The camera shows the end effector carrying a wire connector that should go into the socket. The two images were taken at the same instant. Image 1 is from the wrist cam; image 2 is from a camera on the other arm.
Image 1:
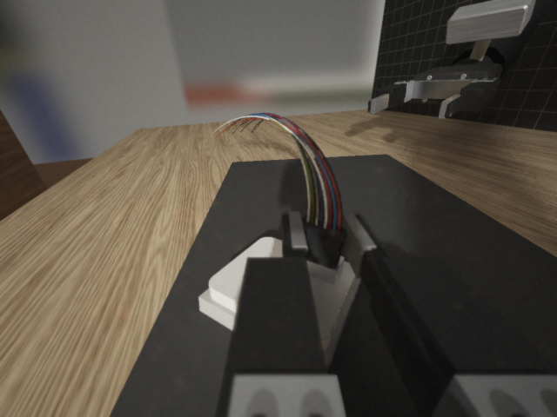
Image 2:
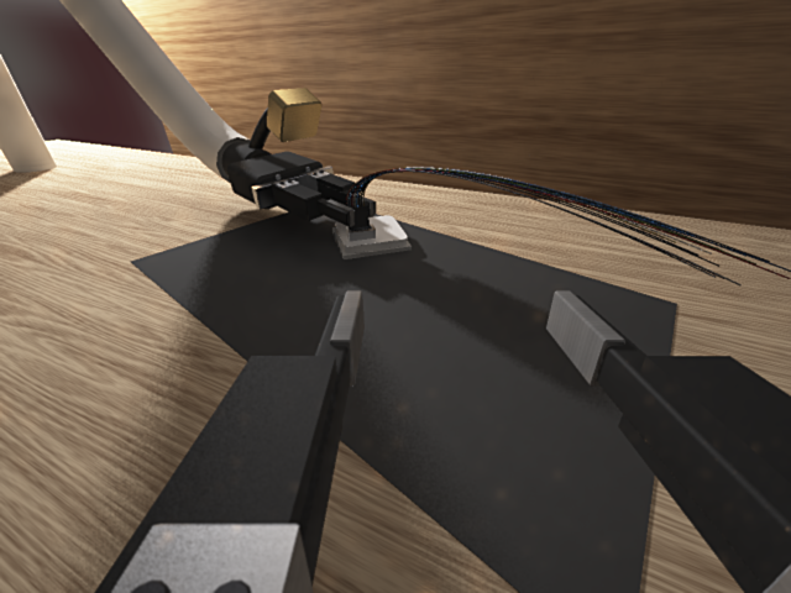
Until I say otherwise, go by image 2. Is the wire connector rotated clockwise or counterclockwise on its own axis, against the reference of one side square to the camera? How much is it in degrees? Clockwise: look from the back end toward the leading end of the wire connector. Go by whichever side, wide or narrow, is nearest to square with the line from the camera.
8° counterclockwise
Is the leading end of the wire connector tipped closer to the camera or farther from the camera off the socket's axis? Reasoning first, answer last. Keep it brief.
If it were straight, the wire connector would be seen about 63° from end-on
It's seen about 67° from end-on
Its back end leans 67 - 63 = 4° farther from the camera, so its leading end points closer to the camera
Answer: closer
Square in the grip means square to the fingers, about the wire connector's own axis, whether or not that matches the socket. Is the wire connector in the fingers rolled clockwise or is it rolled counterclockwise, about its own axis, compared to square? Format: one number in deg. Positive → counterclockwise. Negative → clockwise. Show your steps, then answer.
Across its leading end, its midline runs from (348, 228) to (369, 224)
Square in the fingers, that would run from (351, 230) to (366, 222)
So it's rolled about 32° clockwise
Answer: -32
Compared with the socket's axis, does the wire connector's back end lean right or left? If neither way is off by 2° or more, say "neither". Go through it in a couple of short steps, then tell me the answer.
Leading end at (358, 226)
10 mm back along its center line: (357, 215)
If it were straight, that would be at (358, 215)
The difference has a component of 1.3 px left
At about 1.16 px/mm, that's 1.3 / 1.16 = 1.1 mm
Its back end leans asin(1.1 / 10) = 6° that way, so its leading end points right
Answer: left
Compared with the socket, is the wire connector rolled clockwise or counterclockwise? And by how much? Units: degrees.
1° clockwise
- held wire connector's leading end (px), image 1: (318, 256)
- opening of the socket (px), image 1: (316, 255)
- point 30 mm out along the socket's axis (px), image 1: (321, 198)
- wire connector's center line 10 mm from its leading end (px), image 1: (321, 240)
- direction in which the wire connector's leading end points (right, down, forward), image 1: [-0.04, 0.84, 0.53]
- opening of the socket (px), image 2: (361, 228)
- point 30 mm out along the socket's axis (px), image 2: (359, 195)
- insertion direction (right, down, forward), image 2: [-0.03, 0.79, 0.61]
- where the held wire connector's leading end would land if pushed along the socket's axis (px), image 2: (358, 227)
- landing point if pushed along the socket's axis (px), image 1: (317, 258)
